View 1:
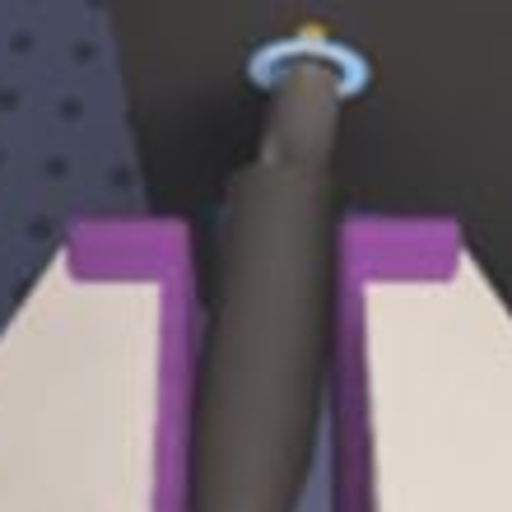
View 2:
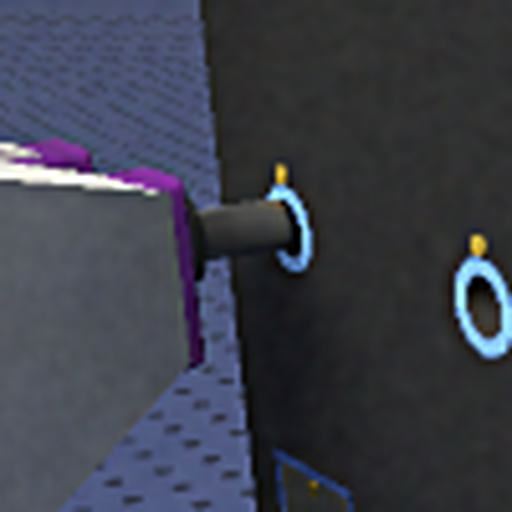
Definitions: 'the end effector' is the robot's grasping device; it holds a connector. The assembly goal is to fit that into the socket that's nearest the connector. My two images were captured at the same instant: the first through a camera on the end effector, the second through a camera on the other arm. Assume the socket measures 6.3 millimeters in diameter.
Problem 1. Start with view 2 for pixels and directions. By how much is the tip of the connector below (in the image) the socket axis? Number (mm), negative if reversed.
-1

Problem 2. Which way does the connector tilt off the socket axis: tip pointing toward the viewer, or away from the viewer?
toward

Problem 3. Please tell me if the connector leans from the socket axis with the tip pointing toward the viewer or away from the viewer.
toward
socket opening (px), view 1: [308, 71]
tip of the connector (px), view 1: [308, 70]
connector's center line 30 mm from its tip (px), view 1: [252, 428]
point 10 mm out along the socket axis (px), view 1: [300, 182]
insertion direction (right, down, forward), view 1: [0.07, -0.91, 0.40]
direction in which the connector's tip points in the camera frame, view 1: [0.15, -0.89, 0.43]
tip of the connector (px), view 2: [285, 222]
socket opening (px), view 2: [288, 229]
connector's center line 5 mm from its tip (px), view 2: [242, 229]
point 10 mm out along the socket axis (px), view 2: [205, 247]
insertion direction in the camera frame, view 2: [0.82, -0.28, 0.51]
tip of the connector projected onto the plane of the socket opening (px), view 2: [287, 222]
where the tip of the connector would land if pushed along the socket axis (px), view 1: [308, 67]

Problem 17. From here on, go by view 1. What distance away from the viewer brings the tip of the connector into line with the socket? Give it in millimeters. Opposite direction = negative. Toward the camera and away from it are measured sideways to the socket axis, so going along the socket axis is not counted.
1
